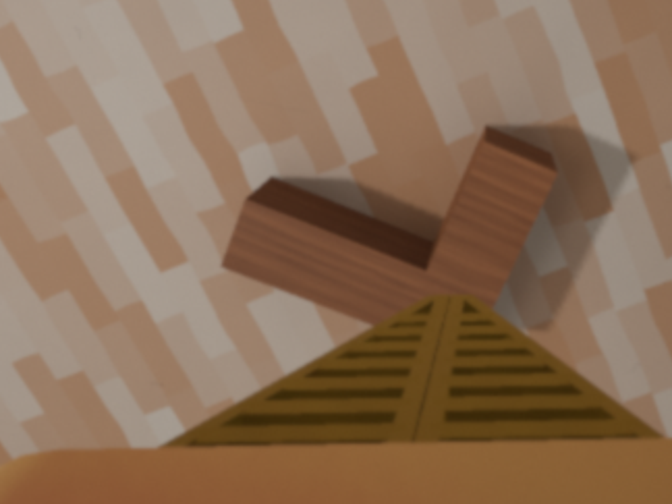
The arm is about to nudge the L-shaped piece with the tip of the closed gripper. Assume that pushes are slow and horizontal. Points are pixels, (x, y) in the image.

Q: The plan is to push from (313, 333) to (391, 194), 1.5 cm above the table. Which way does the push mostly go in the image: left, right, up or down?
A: up

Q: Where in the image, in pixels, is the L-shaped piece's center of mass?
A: (410, 247)

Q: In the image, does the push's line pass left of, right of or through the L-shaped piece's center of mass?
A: Left of it

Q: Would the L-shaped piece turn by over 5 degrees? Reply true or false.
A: true
